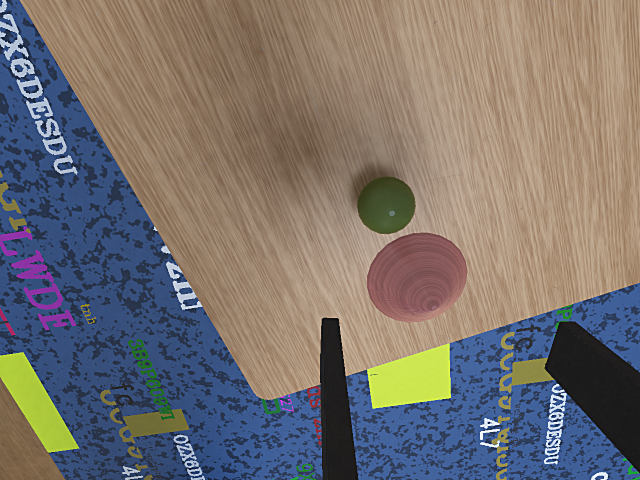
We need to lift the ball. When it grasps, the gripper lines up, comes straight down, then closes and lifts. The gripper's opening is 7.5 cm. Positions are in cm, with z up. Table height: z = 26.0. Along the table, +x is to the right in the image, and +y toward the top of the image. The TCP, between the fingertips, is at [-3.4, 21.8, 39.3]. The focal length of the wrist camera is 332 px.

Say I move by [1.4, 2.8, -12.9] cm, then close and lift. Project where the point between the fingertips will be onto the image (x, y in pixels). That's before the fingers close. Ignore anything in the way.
[400, 187]

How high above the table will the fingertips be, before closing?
0.4 cm

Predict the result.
It's held firmly, and lifts cleanly.
